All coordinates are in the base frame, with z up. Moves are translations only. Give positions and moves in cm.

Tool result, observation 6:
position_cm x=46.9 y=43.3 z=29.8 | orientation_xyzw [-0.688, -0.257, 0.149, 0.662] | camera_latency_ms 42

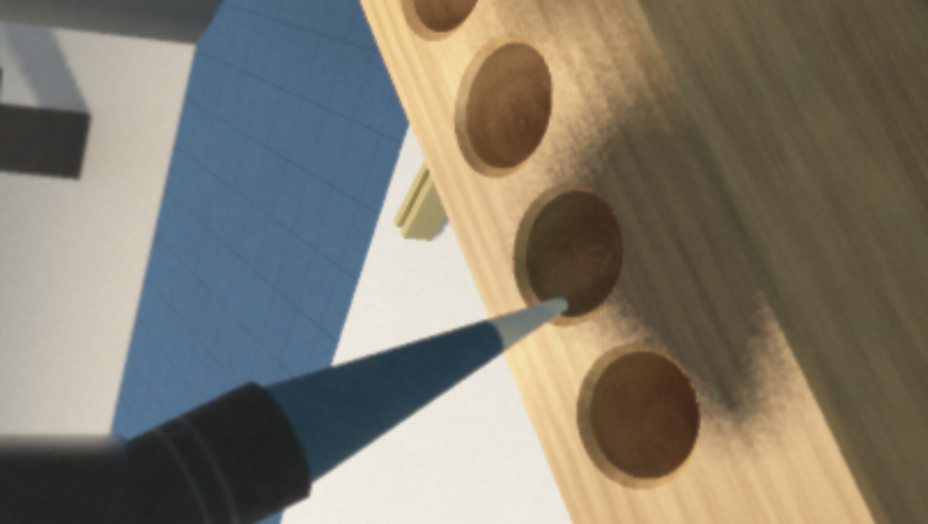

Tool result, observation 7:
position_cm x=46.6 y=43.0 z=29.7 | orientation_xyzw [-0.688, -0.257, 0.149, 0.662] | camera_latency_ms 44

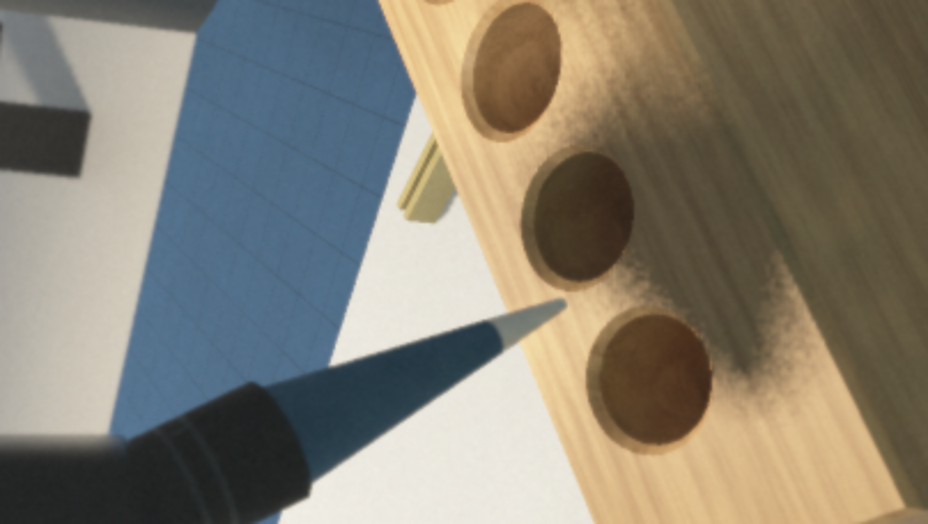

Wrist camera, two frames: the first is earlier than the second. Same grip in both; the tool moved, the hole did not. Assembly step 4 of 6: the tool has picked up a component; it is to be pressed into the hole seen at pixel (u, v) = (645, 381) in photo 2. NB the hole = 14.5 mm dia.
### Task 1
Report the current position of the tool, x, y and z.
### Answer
x=46.6 y=43.0 z=29.7

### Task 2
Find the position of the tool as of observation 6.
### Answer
x=46.9 y=43.3 z=29.8
